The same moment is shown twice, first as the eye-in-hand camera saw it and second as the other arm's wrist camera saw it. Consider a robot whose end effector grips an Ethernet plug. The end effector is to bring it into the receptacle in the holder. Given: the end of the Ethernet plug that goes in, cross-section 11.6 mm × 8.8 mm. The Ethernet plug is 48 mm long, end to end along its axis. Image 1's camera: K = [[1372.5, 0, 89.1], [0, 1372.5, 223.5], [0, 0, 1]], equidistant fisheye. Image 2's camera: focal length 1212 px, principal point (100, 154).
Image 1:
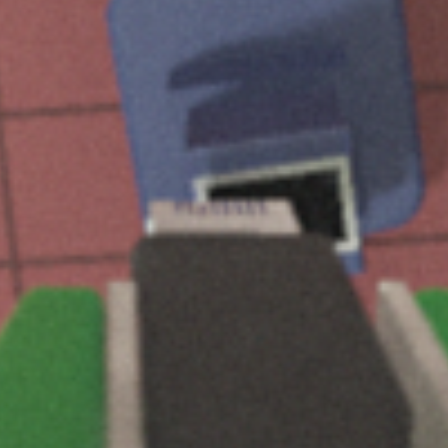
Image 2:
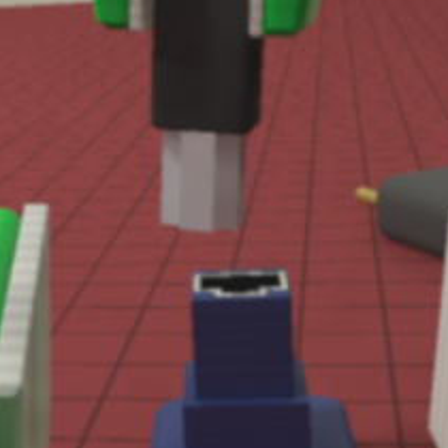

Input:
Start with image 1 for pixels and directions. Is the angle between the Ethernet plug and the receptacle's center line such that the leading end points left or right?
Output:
Left
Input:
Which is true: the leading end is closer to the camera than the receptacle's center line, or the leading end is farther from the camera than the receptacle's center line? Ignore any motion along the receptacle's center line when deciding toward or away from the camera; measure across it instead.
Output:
Closer
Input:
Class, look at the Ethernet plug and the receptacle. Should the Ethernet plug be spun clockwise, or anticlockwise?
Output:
anticlockwise
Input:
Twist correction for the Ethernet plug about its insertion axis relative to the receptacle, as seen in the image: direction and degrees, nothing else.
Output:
counterclockwise 11°
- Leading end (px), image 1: (216, 237)
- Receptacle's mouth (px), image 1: (277, 214)
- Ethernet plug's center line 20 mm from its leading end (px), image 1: (238, 327)
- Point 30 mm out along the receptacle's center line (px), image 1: (293, 349)
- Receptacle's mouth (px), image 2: (240, 281)
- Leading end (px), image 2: (202, 223)
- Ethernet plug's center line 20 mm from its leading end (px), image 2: (206, 93)
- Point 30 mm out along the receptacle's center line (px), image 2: (231, 86)
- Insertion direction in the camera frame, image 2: [0.07, 0.98, 0.19]
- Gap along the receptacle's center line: 9 mm
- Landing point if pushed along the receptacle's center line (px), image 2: (205, 279)
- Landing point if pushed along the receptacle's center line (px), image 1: (217, 204)
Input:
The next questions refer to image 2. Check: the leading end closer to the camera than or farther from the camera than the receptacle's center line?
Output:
Farther
